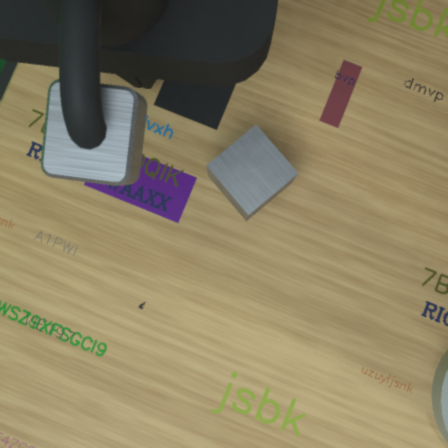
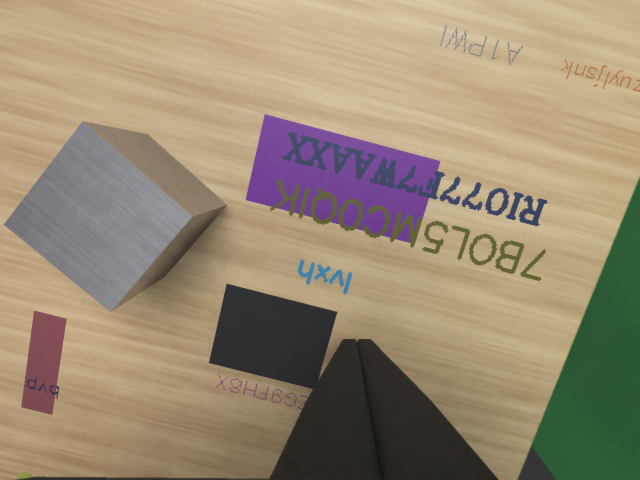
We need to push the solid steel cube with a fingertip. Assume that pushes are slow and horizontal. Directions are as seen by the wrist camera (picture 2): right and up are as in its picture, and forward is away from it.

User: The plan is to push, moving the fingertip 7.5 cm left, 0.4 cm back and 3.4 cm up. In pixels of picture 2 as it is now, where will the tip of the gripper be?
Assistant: [148, 264]

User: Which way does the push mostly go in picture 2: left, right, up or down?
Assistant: left

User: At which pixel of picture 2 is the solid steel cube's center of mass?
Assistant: [131, 213]

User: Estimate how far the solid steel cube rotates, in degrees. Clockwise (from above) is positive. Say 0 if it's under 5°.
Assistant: 38

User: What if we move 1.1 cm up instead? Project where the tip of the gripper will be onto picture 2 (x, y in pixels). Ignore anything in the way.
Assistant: [356, 325]
